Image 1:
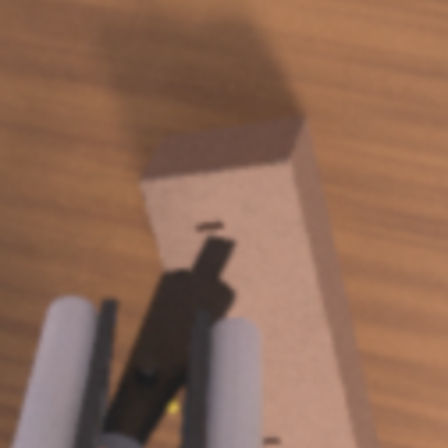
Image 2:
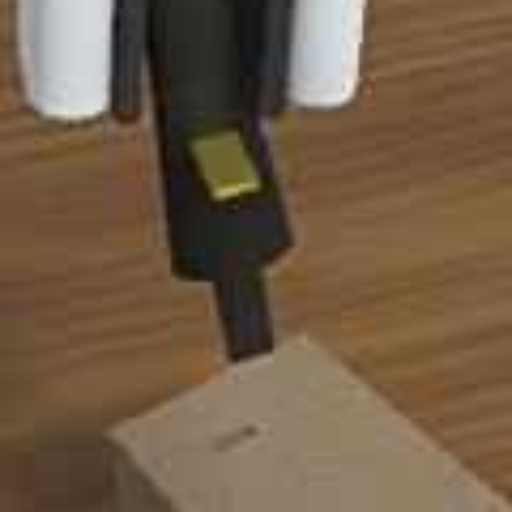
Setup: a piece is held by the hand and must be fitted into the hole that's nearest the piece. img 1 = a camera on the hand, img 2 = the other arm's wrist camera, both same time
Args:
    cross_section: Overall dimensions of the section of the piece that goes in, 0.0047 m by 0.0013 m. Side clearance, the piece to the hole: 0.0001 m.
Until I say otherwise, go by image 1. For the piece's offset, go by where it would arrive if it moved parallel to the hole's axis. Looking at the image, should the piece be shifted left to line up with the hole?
Yes

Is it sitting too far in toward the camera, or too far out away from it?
Too far in toward the camera

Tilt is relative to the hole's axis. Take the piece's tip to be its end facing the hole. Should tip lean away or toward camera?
away

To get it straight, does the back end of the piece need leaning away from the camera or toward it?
Toward the camera

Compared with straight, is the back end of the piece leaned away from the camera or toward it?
Away from the camera

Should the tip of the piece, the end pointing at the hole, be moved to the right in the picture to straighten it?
No

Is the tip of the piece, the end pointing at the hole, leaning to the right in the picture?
Yes

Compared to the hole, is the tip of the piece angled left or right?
Right.
